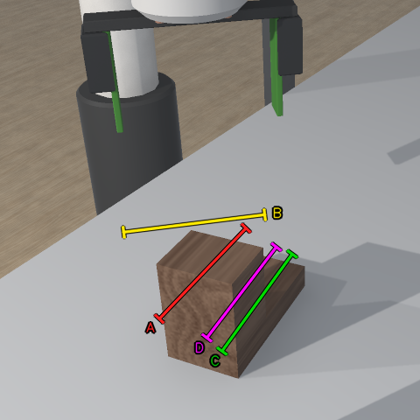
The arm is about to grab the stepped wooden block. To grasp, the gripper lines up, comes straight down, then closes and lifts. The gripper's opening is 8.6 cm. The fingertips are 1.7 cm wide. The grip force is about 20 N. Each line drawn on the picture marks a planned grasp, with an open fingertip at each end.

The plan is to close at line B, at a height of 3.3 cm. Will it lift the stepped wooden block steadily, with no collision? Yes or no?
No
